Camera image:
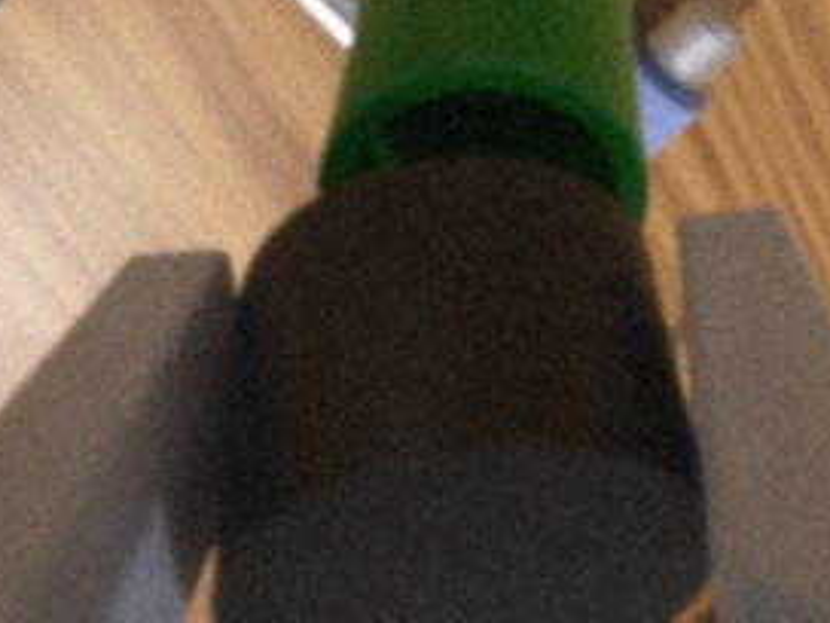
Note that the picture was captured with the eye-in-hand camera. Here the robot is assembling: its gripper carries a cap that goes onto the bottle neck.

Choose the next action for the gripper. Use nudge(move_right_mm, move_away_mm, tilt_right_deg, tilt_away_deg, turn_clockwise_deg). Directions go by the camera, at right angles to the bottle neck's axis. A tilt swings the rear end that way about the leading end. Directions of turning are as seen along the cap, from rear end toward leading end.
nudge(1.8, -1.6, -8, -8, 0)
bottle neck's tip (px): (483, 201)
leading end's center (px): (449, 295)
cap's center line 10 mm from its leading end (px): (460, 443)
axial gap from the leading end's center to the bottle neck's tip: 7.2 mm
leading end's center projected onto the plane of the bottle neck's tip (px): (456, 218)
